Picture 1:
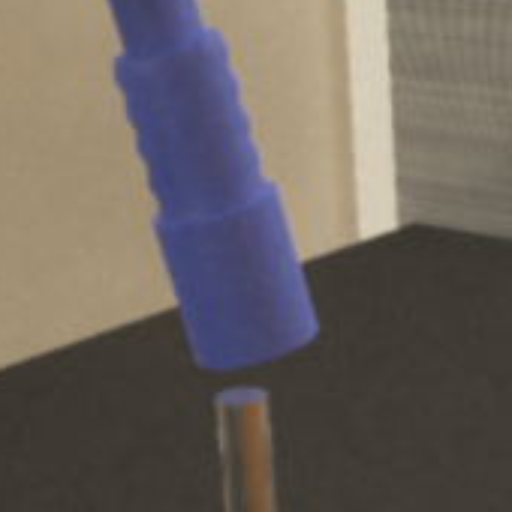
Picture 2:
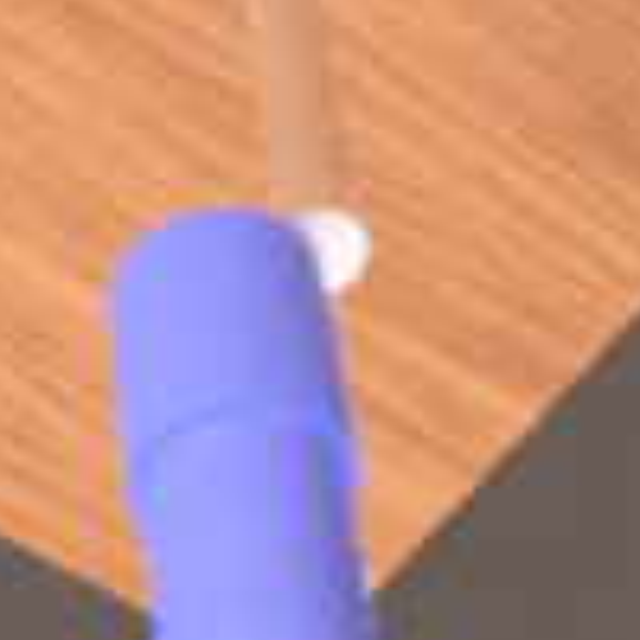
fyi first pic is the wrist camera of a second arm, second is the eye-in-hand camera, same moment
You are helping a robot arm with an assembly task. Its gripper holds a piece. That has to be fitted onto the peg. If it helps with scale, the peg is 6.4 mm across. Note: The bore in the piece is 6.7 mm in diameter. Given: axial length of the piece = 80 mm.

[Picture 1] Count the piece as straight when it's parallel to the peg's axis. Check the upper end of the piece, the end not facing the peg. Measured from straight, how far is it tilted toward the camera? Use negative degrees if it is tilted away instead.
-1.5°
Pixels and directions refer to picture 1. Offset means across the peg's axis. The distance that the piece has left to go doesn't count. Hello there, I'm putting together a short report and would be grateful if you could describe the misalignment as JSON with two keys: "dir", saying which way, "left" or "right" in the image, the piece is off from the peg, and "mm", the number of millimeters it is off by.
{"dir": "right", "mm": 2.5}
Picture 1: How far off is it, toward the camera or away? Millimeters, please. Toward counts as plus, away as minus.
-7.4 mm
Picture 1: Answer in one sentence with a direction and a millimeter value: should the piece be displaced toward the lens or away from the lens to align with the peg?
It should be displaced 7.4 mm toward the lens.
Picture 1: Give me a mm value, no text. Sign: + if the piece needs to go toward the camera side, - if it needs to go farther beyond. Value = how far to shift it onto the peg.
7.4
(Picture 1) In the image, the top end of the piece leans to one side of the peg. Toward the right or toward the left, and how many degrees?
Toward the left, 11.7°
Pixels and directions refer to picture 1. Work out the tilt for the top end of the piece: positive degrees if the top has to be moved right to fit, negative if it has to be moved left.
+11.7°
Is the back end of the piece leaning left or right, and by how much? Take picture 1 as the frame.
Left, 11.7°
